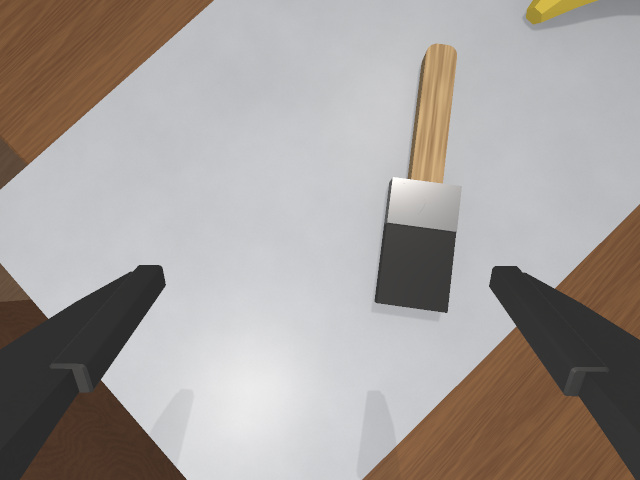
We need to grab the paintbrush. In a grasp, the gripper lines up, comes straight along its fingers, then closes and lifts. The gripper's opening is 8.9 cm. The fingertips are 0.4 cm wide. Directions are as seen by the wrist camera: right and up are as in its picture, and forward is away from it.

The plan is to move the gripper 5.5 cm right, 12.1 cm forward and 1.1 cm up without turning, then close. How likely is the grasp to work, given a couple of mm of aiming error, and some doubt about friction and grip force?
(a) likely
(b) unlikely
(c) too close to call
a
